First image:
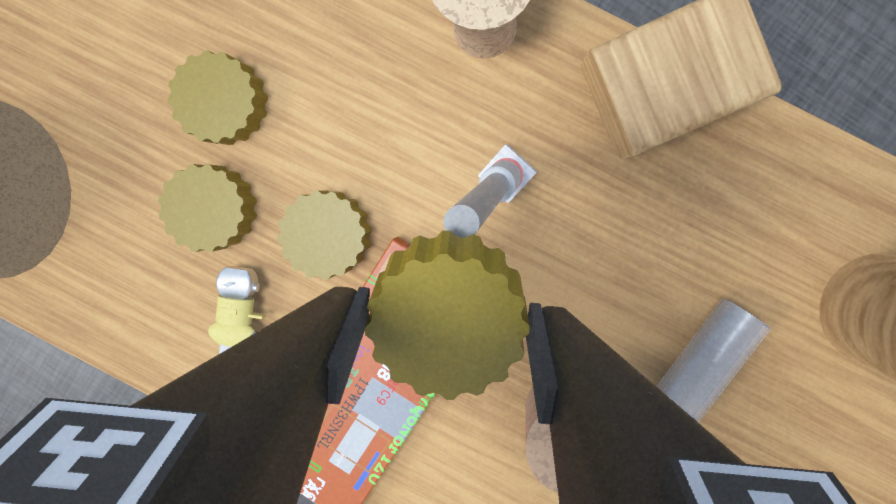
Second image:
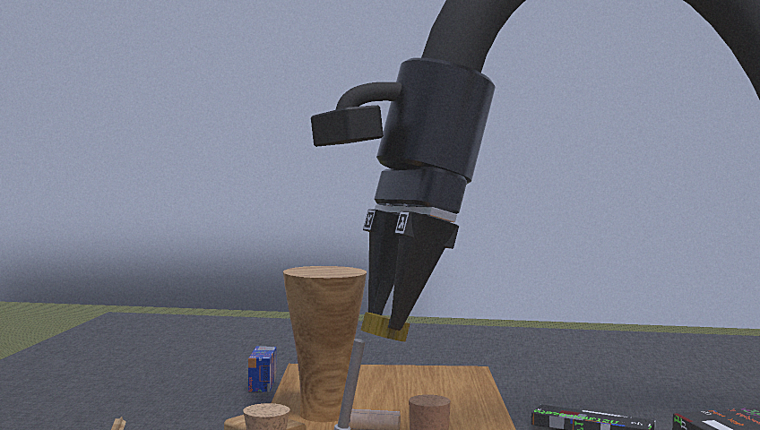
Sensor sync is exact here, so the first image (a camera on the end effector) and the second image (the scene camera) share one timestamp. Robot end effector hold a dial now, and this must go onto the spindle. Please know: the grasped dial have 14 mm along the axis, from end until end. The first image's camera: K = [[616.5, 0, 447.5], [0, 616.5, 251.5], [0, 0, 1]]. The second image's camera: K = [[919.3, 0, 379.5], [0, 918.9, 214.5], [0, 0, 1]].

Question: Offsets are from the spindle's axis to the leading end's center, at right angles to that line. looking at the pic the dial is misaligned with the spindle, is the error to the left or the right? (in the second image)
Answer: to the right

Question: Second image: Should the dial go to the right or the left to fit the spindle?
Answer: It should go to the left.

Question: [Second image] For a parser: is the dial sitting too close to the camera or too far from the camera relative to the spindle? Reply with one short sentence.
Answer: It is too far from the camera.

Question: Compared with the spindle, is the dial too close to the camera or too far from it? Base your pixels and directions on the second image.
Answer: Too far

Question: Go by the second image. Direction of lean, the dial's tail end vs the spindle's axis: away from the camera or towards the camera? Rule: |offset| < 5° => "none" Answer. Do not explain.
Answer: Away

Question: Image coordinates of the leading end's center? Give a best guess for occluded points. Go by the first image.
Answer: (449, 301)

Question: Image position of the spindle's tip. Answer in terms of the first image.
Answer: (461, 222)

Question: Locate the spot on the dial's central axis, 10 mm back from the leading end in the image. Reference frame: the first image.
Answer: (447, 322)

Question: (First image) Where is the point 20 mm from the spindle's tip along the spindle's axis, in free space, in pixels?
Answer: (443, 241)

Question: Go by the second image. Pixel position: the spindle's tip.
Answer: (359, 340)

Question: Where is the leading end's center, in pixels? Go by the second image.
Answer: (383, 335)

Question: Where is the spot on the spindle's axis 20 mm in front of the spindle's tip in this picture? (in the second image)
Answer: (364, 314)

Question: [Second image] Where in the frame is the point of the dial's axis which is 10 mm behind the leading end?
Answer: (386, 322)

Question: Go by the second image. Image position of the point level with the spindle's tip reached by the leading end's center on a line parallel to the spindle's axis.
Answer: (381, 342)

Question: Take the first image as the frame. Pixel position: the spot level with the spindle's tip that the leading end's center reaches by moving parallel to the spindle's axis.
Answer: (453, 294)
